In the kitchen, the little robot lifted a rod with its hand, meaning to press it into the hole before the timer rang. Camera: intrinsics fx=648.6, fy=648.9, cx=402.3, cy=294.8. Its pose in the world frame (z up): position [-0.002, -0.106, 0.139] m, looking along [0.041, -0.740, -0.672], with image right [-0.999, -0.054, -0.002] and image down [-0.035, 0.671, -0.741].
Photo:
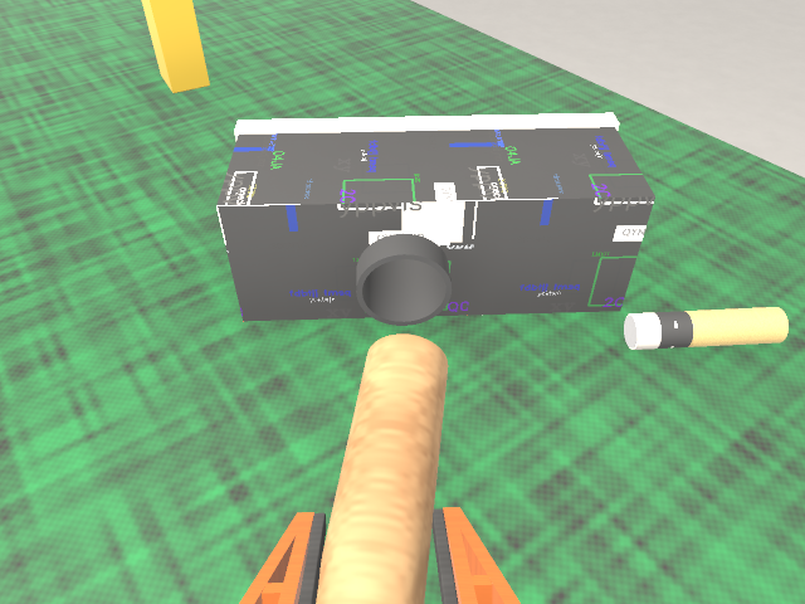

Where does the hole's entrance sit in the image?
(404,291)

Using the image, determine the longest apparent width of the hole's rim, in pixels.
83 px

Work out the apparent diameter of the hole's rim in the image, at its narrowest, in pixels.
62 px

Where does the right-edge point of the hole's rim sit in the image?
(445,289)

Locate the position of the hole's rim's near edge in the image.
(402,259)

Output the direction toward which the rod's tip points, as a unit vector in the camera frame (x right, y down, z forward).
[0.13, -0.67, 0.73]

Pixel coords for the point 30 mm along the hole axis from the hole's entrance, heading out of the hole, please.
(408,374)

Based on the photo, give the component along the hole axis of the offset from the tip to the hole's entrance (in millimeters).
24.0 mm

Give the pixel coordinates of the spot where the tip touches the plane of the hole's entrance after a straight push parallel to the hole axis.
(404,292)

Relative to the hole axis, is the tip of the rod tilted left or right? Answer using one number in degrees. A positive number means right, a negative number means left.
9

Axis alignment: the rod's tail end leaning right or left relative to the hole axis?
left

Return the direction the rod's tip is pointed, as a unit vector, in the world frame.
[-0.07, -1.00, 0.01]

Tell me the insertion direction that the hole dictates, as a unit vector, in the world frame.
[0.09, -1.00, 0.00]

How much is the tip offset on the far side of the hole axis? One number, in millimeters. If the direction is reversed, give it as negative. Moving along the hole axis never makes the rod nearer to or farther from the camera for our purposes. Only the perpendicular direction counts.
0.0
